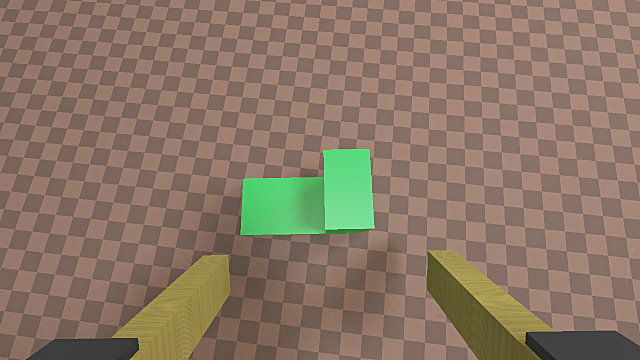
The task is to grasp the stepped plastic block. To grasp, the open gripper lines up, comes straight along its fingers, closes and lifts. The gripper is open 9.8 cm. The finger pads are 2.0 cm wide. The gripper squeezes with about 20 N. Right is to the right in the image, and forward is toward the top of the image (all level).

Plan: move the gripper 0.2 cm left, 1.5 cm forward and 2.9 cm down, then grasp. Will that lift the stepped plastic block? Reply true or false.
true

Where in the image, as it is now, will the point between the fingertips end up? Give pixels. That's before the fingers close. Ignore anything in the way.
(324, 240)
